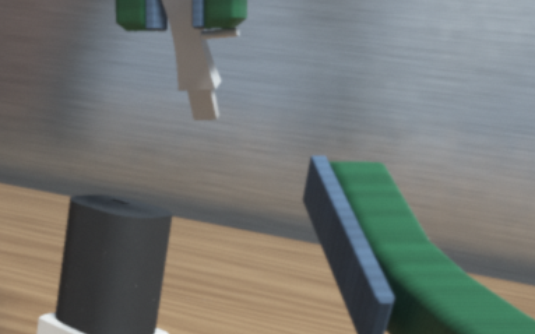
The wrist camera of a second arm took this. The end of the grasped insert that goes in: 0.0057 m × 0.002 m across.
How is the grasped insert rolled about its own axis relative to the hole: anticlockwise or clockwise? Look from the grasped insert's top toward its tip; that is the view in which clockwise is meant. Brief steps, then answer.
Across its tip, its midline runs from (195,118) to (218,117)
Matched to the hole, that would run from (196,117) to (216,119)
So it's rolled about 15° anticlockwise
=> anticlockwise

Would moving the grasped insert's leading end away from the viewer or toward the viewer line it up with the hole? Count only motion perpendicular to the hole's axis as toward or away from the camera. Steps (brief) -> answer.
Tip at (206,118), hole at (118,201)
Gap along the axis ≈ 27.7 mm
Pushed straight in, it lands at (189,233)
Its miss has a component of 20.9 px toward the viewer
Scale that way ≈ 0.74 px/mm
Offset = 20.9 / 0.74 = 28.2 mm
=> away

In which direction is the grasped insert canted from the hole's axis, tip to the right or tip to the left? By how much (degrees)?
right, 20°

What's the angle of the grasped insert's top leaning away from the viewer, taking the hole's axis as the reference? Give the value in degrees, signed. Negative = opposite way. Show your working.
If it were straight, the grasped insert would be seen about 87° from end-on
It's seen about 65° from end-on
Its top leans 87 - 65 = 22° toward the viewer, so its tip points away from the viewer
=> -22

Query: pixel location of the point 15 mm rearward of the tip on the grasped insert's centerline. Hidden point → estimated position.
(193,59)

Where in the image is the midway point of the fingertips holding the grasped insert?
(179,29)

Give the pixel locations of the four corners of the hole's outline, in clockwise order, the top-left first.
(106,199), (113,198), (130,203), (124,204)

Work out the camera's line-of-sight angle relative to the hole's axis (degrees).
80°

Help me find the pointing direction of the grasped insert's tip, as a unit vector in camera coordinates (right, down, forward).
[0.26, 0.87, 0.42]
